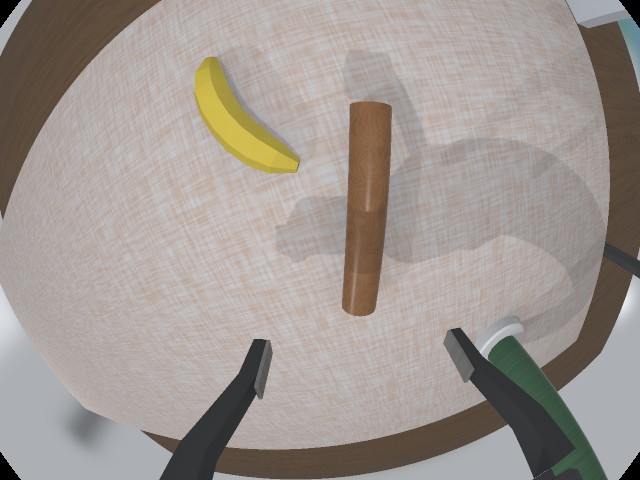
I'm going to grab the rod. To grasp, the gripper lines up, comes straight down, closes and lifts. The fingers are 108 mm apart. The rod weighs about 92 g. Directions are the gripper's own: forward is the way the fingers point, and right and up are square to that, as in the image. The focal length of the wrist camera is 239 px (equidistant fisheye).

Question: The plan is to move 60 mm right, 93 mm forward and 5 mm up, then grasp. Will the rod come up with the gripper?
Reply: No.

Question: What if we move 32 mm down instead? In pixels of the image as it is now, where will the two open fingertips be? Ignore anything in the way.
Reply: (279, 378) and (433, 368)

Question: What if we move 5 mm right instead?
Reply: (280, 346) and (451, 335)

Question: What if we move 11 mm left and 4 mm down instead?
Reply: (254, 350) and (427, 343)

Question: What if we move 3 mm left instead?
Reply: (266, 346) and (440, 337)

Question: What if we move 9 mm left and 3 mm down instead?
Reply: (257, 348) and (431, 341)

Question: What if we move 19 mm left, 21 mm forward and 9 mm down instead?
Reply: (251, 333) and (406, 329)

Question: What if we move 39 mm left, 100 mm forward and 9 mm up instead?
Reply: (251, 263) and (364, 261)
